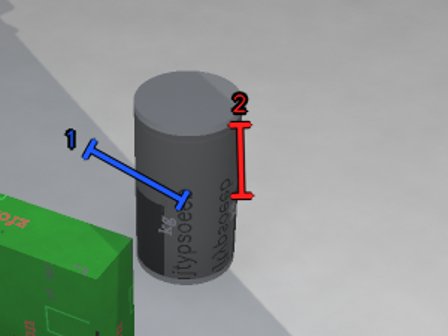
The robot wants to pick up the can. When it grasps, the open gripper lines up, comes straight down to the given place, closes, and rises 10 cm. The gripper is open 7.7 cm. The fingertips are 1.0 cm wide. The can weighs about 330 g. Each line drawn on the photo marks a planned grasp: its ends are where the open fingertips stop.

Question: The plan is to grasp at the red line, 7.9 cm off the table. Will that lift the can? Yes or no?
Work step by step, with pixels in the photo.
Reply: Open fingertips: (241, 196) and (239, 125)
Way in: clear.
The fingers overlap it by 4.3 cm from their tips.
They only catch its edge, so the first finger pushes it aside.
Answer: No
